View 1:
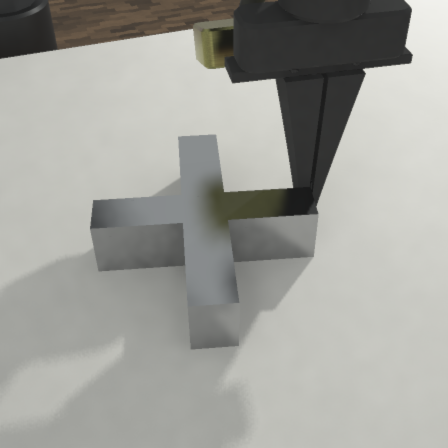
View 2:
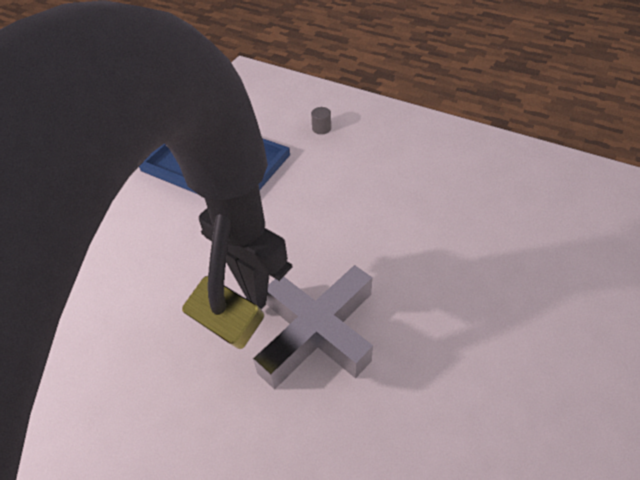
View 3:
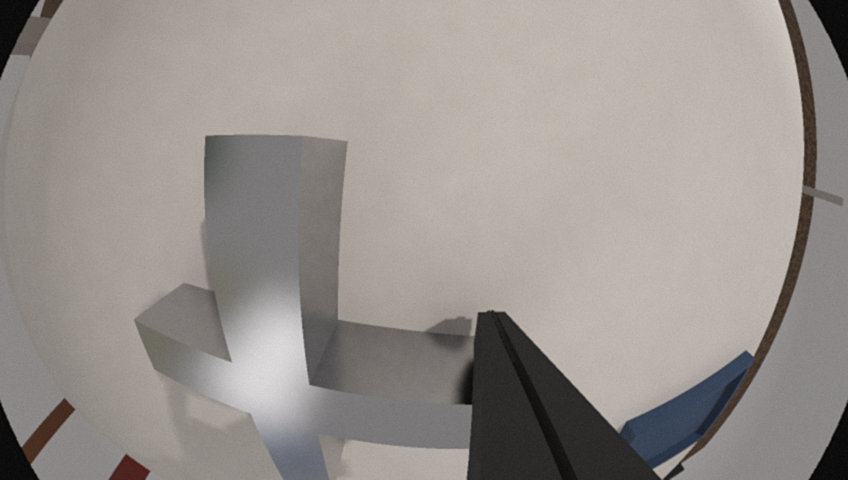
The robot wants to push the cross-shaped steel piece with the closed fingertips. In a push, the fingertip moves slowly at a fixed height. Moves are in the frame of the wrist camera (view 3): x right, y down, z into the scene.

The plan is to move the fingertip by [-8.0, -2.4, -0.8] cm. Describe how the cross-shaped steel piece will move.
It slides, and turns counterclockwise by about 30° (seen from above).

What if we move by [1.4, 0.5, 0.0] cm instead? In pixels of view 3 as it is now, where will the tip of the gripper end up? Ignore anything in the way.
[525, 337]
